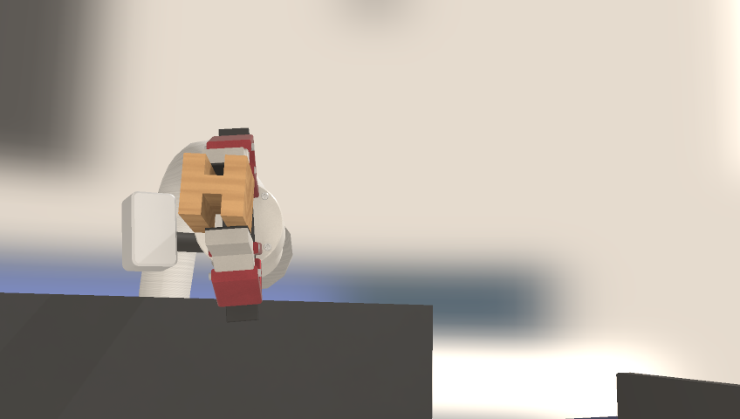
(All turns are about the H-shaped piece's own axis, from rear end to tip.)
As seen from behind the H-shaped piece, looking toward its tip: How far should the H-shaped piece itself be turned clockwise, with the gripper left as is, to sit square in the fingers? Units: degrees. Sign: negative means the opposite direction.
6
